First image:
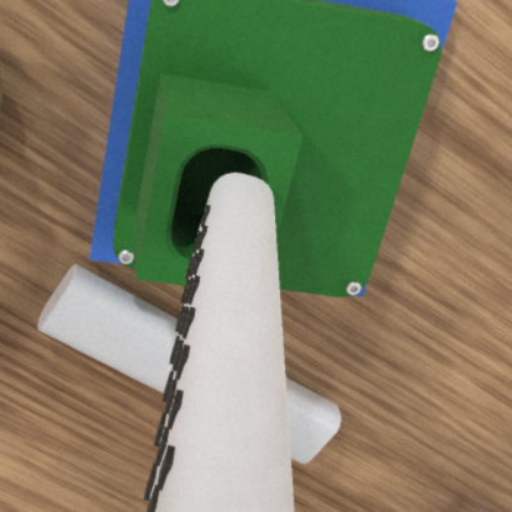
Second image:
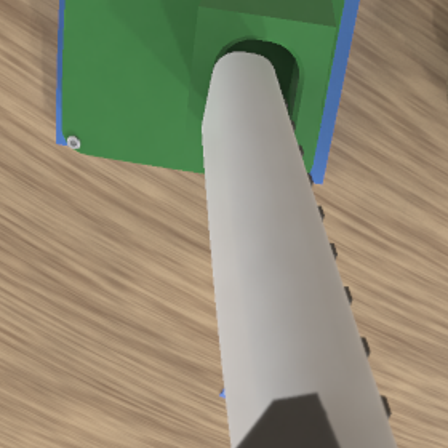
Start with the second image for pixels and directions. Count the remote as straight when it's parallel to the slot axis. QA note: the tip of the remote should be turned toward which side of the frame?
Right

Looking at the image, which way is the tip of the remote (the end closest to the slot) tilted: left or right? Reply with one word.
left

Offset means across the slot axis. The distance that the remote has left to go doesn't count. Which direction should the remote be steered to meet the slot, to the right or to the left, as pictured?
It should be steered to the right.

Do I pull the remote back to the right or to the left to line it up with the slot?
right

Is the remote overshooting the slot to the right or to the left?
left

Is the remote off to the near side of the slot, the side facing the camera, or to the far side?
near

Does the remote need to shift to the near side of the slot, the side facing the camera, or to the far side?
far

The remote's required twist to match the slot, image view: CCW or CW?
CCW

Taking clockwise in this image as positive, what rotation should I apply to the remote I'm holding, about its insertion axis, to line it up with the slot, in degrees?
-4°

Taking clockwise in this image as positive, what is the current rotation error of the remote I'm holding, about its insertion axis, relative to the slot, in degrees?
+4°
